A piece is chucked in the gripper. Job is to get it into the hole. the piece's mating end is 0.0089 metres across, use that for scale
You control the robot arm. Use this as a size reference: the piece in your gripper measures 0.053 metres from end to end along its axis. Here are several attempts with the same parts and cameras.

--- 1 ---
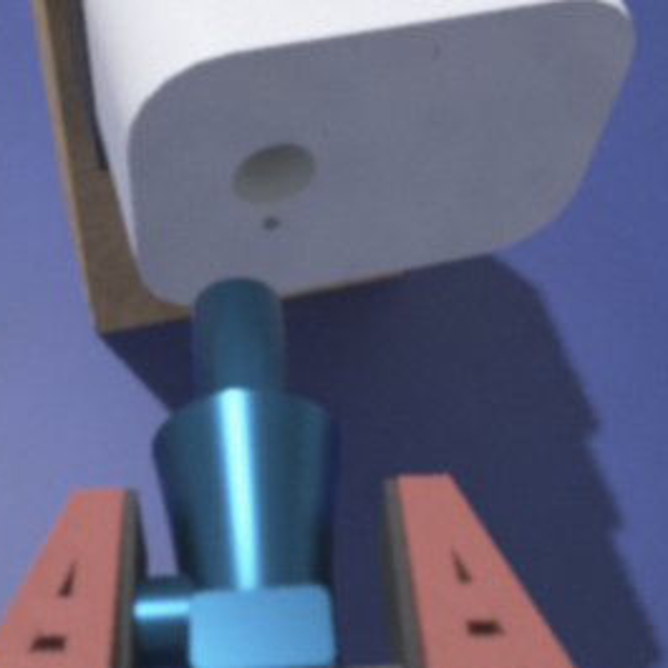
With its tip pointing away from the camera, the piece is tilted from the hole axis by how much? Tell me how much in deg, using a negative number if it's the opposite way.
9
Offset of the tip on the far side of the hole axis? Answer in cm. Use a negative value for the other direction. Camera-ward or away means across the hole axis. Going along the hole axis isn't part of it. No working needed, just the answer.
-0.18
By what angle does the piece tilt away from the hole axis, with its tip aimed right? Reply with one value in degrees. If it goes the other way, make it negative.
9

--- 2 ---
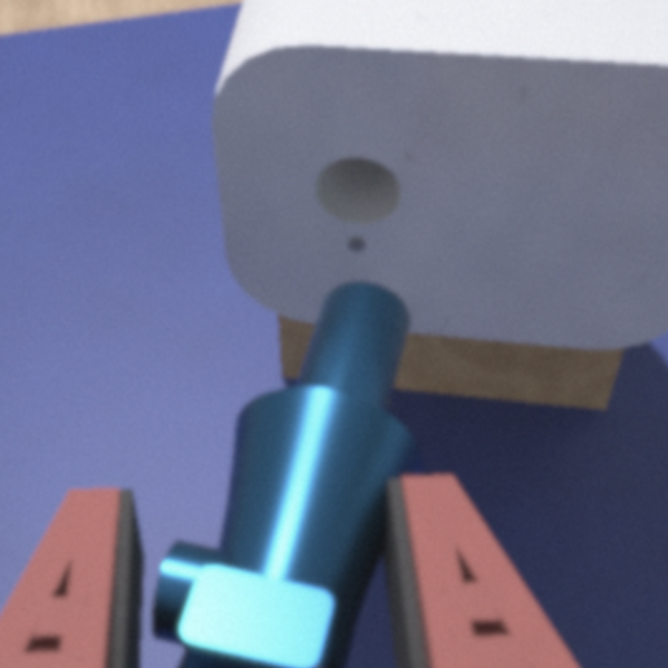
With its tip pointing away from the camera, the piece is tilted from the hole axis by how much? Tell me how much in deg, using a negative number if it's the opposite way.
-1
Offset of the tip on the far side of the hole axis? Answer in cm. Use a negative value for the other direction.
-0.05
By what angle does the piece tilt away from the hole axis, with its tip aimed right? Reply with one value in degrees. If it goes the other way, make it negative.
5

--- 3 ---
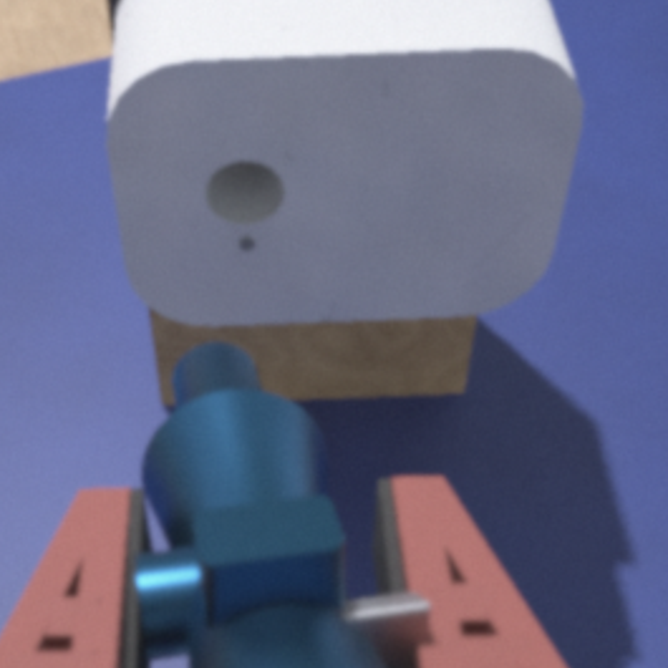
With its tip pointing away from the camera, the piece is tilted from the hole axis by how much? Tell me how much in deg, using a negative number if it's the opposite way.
17
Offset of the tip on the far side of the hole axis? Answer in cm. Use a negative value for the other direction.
0.20
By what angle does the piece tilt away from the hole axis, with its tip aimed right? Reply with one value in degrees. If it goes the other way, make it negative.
-7

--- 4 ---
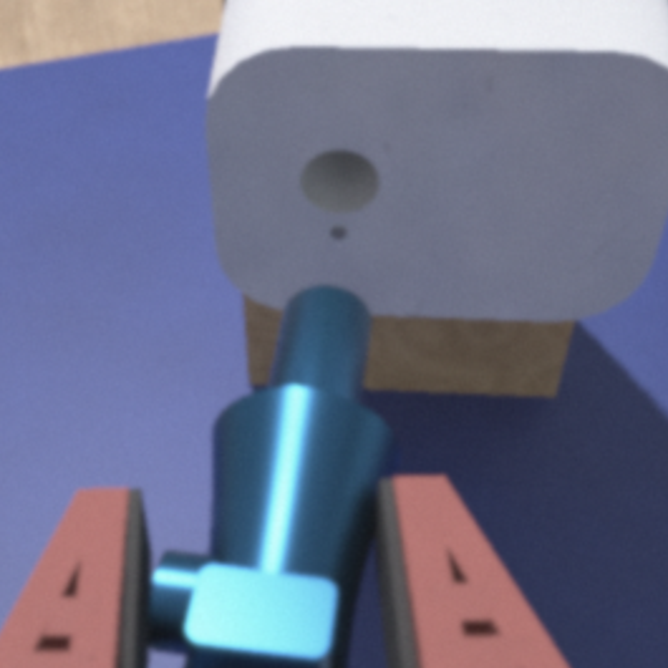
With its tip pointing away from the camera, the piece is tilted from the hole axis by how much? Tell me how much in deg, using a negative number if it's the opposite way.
0
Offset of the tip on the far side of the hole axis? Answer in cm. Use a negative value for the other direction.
-0.51
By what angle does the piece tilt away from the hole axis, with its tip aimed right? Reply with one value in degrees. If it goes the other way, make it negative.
4

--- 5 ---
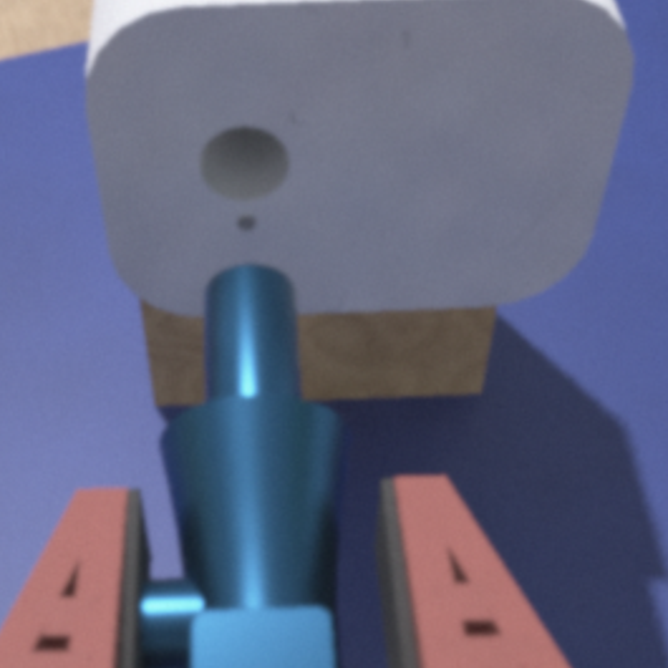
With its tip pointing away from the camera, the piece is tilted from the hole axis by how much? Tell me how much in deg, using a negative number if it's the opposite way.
-10
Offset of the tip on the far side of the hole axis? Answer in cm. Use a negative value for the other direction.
0.32
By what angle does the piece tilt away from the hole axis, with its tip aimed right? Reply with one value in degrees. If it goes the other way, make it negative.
0

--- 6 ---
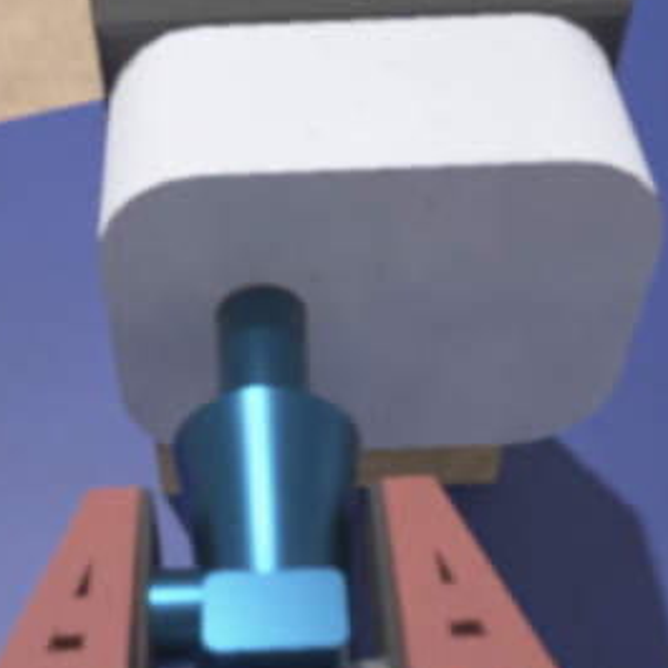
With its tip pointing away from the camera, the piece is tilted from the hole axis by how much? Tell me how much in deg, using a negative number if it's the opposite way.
0
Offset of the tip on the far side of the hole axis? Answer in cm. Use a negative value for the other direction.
0.00
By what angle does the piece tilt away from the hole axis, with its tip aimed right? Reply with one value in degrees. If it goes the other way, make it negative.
0

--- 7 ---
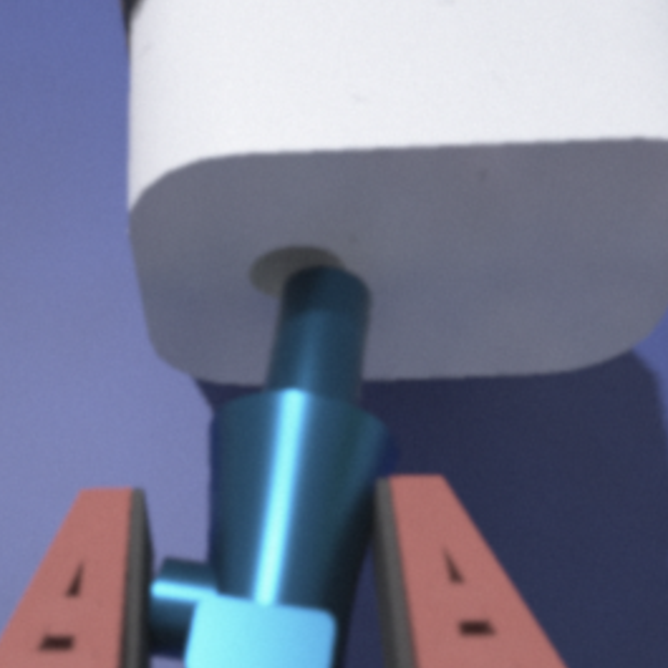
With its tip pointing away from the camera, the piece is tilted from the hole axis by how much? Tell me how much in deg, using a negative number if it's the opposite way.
5
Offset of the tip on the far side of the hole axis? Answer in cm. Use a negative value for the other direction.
0.19
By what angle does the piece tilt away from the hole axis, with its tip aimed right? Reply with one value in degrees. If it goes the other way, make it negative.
11

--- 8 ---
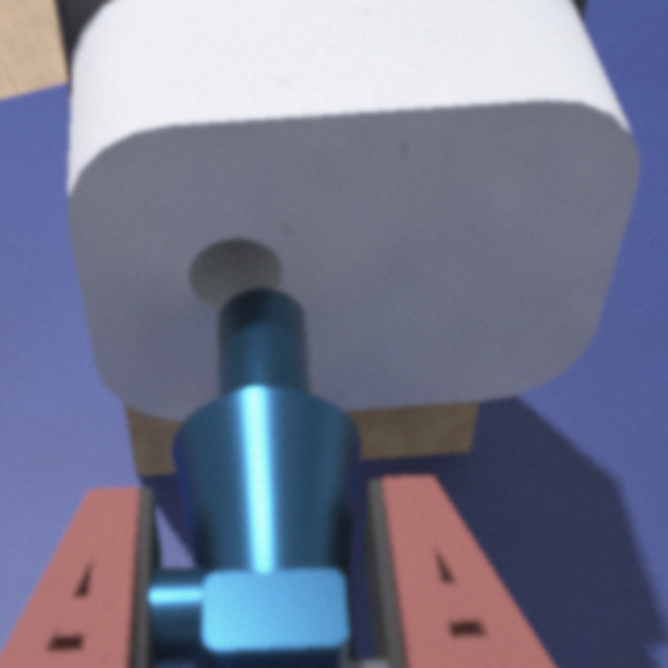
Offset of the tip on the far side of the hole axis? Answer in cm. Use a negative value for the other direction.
0.42
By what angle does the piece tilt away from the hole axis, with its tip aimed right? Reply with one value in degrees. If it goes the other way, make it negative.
3
